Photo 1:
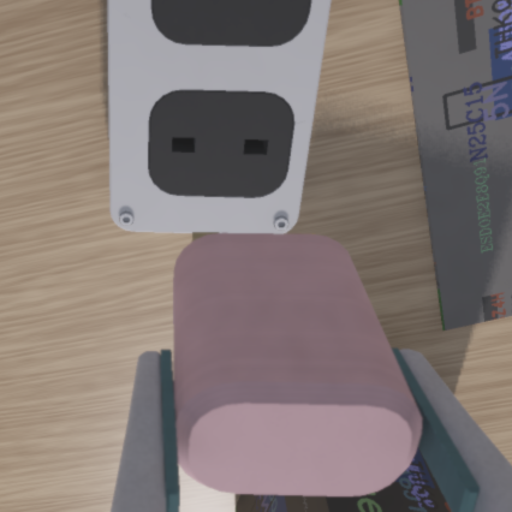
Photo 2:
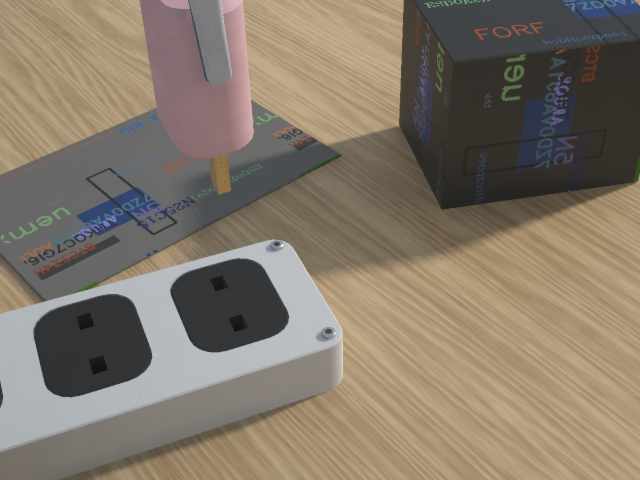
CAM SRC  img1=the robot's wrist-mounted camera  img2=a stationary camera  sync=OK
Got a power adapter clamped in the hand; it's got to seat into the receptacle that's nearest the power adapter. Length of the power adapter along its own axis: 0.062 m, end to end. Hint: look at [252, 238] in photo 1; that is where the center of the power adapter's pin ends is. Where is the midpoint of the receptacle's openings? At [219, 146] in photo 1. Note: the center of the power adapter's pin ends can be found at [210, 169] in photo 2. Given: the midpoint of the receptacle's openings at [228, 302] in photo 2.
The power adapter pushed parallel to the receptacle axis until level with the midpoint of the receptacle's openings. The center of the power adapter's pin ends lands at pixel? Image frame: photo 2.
[225, 295]
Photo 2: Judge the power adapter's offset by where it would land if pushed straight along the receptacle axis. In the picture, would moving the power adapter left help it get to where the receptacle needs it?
No
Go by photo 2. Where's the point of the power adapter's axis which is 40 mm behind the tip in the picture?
[196, 55]
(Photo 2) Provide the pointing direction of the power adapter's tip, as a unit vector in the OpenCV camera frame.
[0.02, 0.77, 0.64]
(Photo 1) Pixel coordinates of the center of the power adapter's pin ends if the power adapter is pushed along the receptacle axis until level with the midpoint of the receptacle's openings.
[233, 147]
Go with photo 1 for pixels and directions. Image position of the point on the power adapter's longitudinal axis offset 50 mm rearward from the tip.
[285, 394]
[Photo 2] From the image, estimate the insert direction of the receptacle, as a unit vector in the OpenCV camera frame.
[0.02, 0.77, 0.64]
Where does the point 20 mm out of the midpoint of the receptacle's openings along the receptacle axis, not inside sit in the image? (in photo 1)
[224, 174]
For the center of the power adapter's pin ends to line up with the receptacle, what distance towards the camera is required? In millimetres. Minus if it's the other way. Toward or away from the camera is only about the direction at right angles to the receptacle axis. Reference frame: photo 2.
4
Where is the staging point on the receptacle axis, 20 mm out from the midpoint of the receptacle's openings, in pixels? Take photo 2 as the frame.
[223, 259]
